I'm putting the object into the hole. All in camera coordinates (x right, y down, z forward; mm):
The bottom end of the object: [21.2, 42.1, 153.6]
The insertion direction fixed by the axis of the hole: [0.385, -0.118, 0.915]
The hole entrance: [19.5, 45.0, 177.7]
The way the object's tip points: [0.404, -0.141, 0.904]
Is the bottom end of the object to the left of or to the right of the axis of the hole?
Right
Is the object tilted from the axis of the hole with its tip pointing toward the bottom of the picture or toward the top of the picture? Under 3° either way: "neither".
neither
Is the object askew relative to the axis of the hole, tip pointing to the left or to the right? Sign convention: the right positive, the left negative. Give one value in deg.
+1
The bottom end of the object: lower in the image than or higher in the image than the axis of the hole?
Higher
